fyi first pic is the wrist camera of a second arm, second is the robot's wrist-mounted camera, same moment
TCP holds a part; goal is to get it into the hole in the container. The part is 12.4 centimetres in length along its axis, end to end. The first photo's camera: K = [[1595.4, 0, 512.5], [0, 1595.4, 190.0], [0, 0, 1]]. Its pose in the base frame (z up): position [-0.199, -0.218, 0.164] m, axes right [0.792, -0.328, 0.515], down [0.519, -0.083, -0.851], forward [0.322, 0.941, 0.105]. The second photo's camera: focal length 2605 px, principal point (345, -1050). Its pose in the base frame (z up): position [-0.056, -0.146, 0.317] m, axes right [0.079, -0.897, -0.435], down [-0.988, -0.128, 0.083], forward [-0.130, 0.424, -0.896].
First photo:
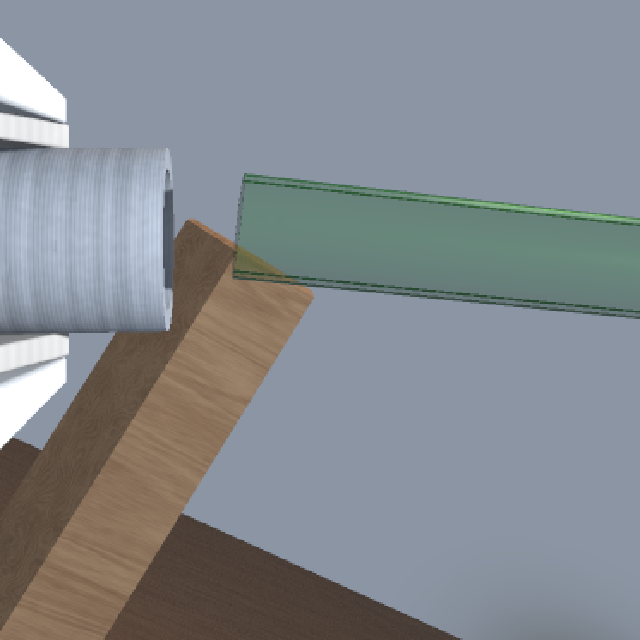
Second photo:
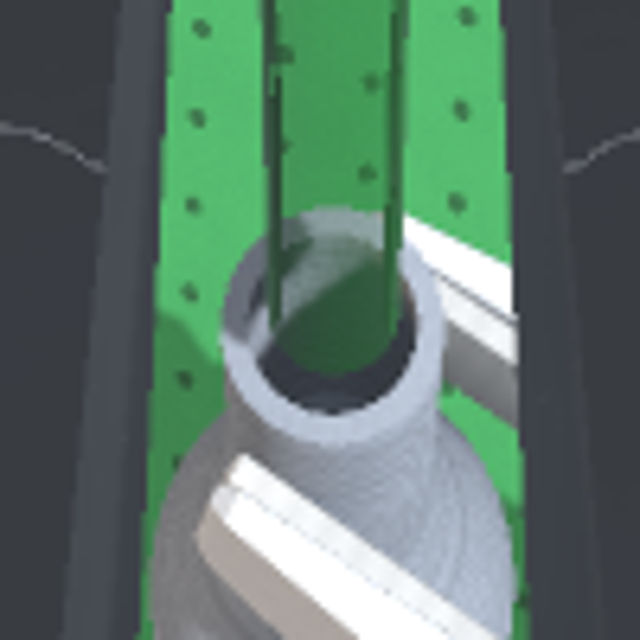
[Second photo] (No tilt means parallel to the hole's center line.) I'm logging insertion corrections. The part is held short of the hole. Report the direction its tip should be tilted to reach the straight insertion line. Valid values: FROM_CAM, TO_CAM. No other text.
FROM_CAM
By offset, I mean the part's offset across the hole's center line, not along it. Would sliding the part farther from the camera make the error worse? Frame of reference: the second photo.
No
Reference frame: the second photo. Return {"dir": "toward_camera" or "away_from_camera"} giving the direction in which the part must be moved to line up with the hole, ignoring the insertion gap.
{"dir": "away_from_camera"}
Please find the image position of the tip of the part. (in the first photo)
(238, 226)
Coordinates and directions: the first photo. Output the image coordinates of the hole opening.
(168, 239)
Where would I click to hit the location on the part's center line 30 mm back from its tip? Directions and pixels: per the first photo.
(573, 261)
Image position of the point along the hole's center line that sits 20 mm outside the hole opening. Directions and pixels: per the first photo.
(399, 237)
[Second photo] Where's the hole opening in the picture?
(332, 322)
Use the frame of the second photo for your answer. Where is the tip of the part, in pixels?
(333, 307)
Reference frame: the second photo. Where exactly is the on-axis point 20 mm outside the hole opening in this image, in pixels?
(333, 199)
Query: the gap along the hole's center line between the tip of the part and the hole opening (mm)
6.0 mm
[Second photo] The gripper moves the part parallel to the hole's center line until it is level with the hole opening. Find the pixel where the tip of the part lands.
(333, 341)
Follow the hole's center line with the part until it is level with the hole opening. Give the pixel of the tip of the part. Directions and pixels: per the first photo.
(167, 226)
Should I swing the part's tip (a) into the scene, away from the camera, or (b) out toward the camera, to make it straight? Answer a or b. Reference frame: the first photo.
a
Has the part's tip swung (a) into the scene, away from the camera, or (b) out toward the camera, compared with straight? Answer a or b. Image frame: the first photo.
b
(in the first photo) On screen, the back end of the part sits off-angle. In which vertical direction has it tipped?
Down
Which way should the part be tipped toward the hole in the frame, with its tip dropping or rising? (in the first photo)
dropping
